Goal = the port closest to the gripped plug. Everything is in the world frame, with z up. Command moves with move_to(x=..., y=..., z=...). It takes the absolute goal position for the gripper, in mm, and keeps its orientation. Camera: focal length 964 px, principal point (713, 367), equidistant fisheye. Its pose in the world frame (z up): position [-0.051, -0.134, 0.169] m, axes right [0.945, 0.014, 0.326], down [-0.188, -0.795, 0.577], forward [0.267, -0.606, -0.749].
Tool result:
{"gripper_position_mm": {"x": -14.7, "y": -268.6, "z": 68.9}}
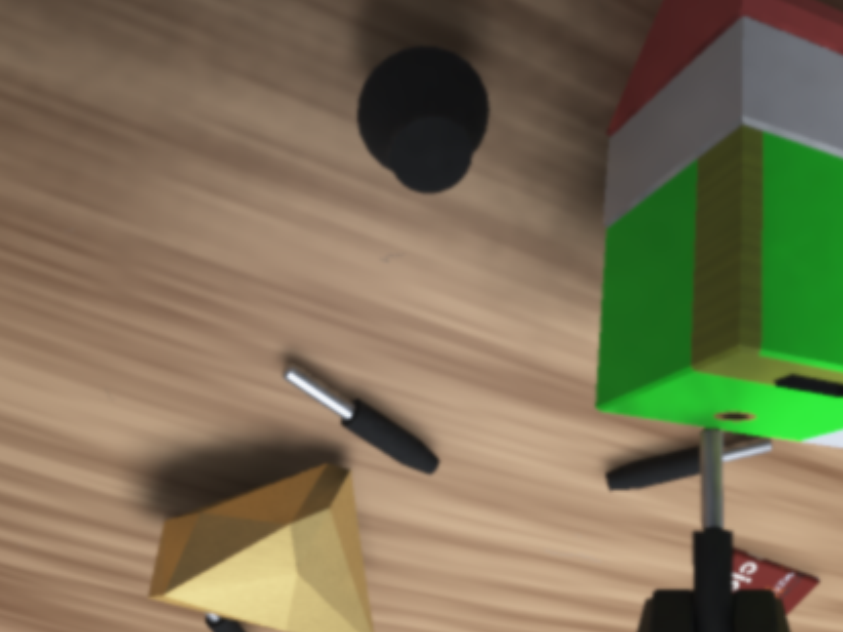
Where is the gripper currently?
{"x": -14.7, "y": -268.6, "z": 68.9}
